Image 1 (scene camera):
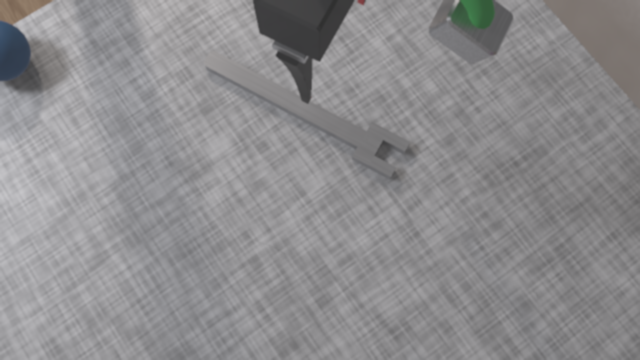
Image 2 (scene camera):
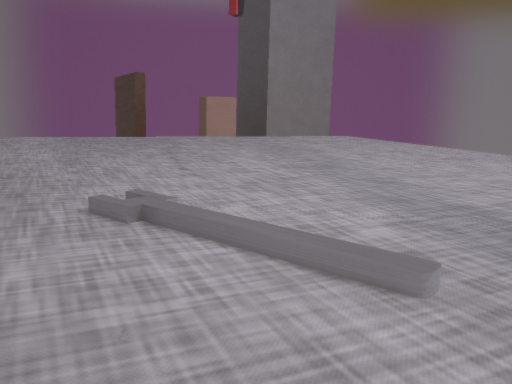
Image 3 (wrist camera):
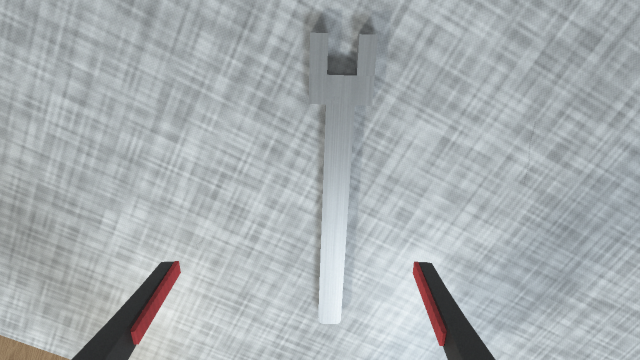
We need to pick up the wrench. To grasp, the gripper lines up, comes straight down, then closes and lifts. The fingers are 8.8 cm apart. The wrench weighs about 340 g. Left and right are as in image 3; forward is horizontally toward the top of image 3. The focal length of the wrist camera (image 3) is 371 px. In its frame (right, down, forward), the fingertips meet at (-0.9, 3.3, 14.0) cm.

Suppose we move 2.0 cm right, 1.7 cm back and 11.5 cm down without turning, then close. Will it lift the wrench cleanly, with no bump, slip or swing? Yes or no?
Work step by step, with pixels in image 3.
Open fingertips: (273, 188) and (402, 188)
Their height above the table: 0.4 cm
Way in: clear.
The fingers overlap it by 0.6 cm from their tips.
Width at the pads: 1.7 cm
Once gripped, the pads press on it head-on.
Weight: about 340 g
Center of mass: (335, 185), 0.3 cm horizontally from the middle of where it's gripped
The pads can hold that.
Answer: Yes
